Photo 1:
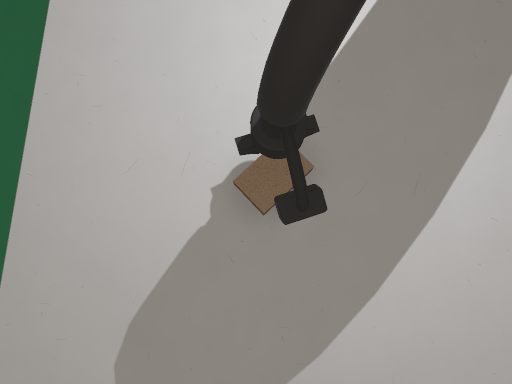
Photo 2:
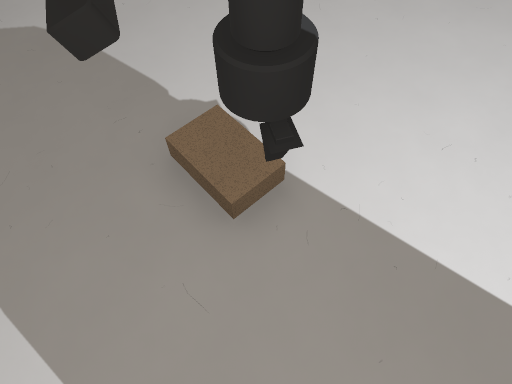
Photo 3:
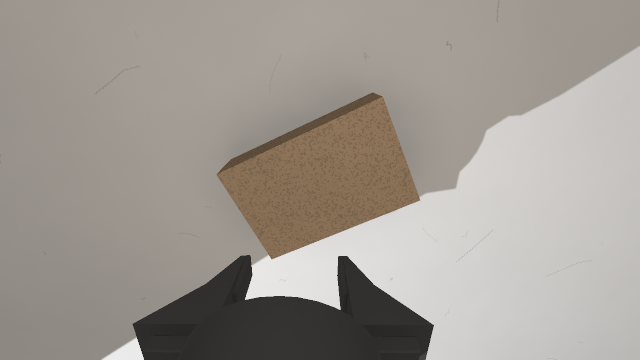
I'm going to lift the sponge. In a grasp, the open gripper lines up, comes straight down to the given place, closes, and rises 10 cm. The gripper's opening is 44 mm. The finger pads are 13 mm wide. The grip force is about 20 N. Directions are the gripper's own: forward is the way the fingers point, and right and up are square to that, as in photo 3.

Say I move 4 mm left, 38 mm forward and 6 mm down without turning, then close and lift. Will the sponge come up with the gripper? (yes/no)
no

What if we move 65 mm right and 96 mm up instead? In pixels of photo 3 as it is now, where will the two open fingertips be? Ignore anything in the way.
[404, 62] and [517, 65]

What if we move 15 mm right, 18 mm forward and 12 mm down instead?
[285, 261] and [359, 261]

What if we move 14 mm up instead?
[250, 242] and [339, 243]

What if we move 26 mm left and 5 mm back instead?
[196, 271] and [285, 271]

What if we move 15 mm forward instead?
[257, 247] and [335, 248]

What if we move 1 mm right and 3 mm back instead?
[252, 268] and [340, 269]
